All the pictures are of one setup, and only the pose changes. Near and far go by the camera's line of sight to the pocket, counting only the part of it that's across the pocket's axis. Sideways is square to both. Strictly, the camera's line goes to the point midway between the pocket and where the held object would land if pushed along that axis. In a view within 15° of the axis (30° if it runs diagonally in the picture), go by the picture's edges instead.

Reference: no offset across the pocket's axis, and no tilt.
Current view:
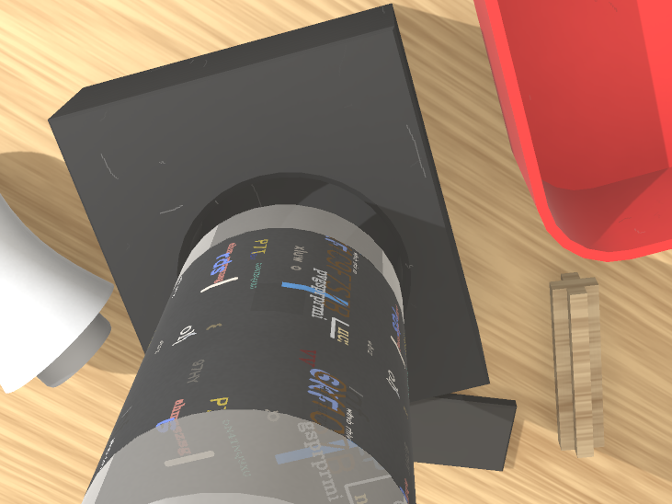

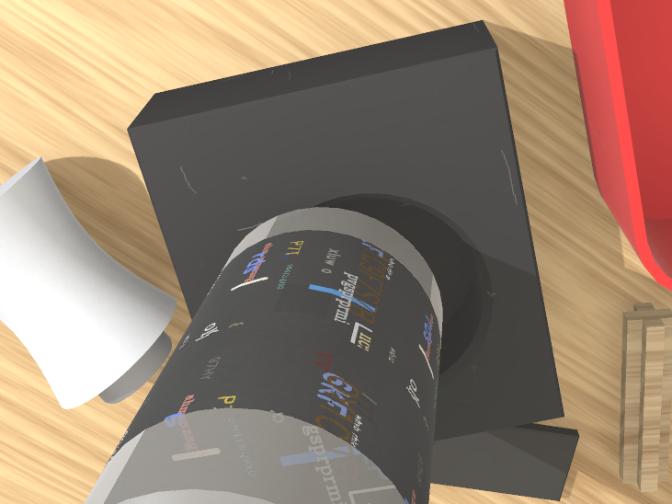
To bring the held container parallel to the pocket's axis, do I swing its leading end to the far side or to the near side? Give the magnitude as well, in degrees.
near side, 1°

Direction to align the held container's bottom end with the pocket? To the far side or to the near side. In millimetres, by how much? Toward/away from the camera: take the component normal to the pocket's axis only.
far side, 0.5 mm

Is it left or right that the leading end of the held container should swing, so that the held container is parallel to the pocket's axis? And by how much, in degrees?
left, 6°
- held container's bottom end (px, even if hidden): (330, 308)
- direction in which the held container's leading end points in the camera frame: [0.11, -0.34, 0.93]

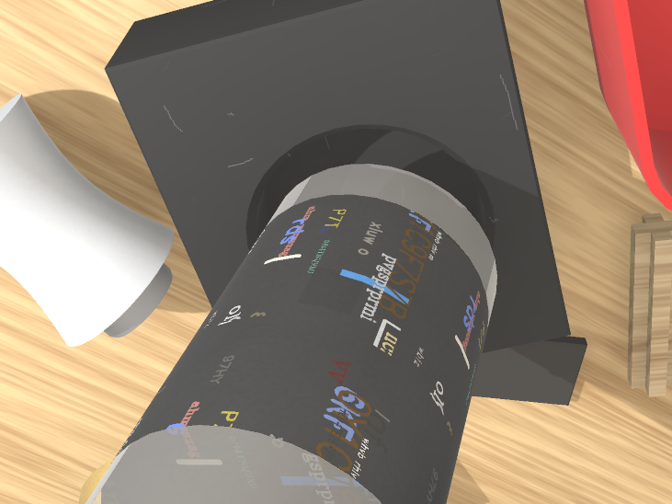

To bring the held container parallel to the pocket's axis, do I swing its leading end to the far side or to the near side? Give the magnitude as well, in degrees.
far side, 1°

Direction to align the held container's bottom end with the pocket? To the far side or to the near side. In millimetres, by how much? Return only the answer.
near side, 2.2 mm

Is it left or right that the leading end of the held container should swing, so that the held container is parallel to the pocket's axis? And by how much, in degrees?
left, 15°
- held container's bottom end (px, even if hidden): (382, 261)
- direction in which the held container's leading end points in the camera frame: [0.26, -0.49, 0.83]

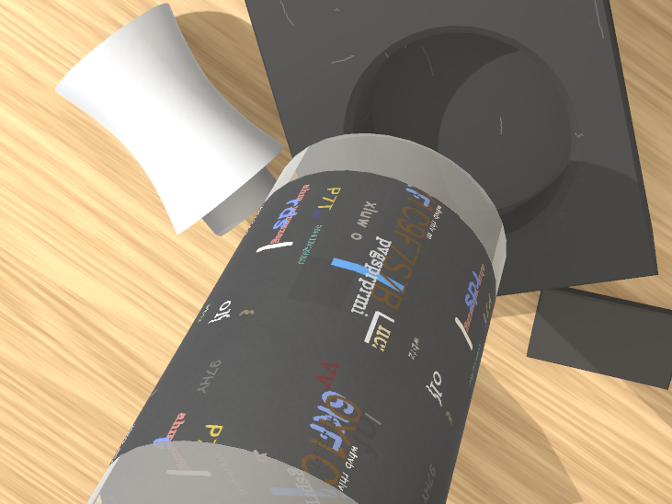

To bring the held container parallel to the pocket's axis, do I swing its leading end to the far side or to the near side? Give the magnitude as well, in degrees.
far side, 17°

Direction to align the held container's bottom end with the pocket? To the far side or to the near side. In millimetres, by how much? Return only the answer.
near side, 14.3 mm
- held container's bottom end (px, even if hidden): (388, 227)
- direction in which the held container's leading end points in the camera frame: [0.27, -0.59, 0.76]

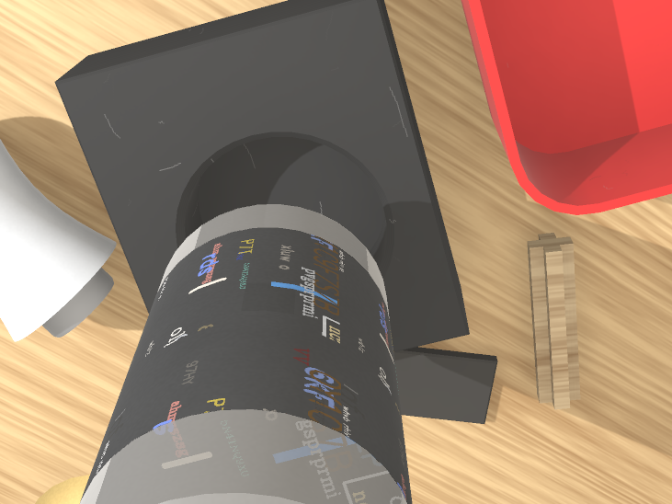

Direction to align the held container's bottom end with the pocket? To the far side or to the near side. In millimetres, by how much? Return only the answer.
near side, 3.9 mm

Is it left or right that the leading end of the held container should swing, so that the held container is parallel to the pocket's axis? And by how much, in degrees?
right, 3°
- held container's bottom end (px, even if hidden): (274, 304)
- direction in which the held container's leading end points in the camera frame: [-0.04, -0.35, 0.93]

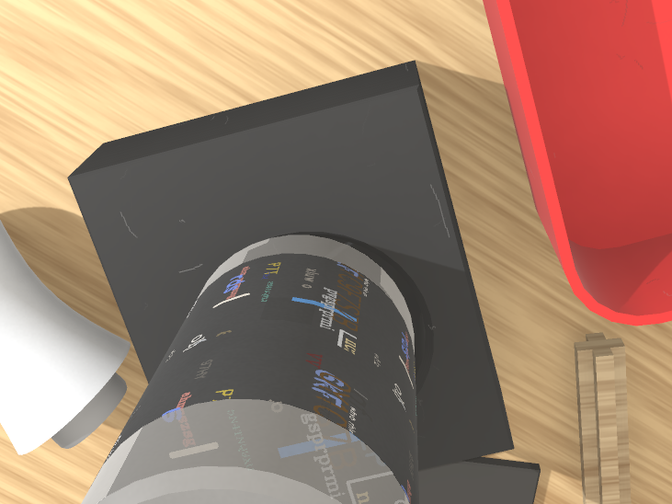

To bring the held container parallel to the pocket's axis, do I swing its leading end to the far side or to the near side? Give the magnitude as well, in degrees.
near side, 3°

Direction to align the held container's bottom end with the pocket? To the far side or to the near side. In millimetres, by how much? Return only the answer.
far side, 2.6 mm

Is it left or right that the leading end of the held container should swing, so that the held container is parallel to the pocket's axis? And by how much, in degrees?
left, 2°
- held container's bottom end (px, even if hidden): (302, 337)
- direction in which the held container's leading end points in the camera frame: [0.03, -0.25, 0.97]

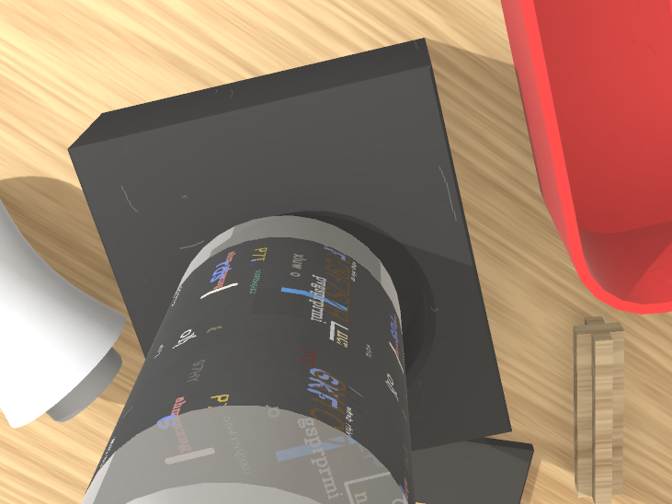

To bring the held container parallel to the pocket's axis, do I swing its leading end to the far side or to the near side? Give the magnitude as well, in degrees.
near side, 2°

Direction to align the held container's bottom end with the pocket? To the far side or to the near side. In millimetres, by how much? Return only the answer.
far side, 1.7 mm

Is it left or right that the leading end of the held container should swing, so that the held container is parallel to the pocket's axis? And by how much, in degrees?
0°
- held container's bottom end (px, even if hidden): (288, 317)
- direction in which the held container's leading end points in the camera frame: [-0.01, -0.31, 0.95]

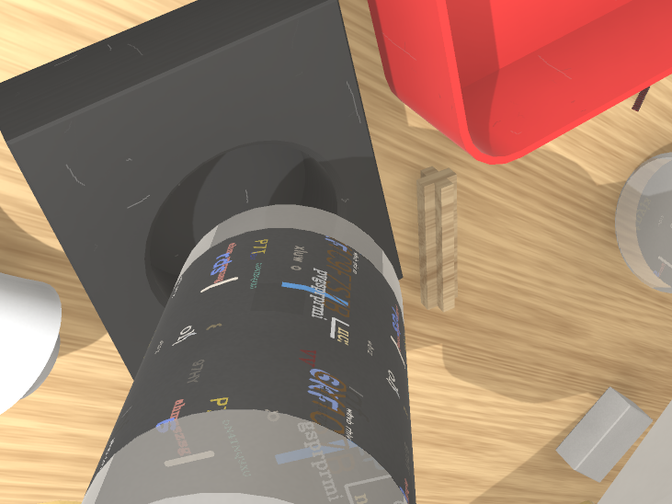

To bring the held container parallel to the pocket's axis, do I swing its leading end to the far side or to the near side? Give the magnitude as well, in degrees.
near side, 24°

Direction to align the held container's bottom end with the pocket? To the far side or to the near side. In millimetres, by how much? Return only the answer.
far side, 4.8 mm

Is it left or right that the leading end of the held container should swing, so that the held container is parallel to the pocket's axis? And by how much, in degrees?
left, 21°
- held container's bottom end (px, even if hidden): (290, 305)
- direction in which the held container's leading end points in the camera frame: [0.00, -0.35, 0.94]
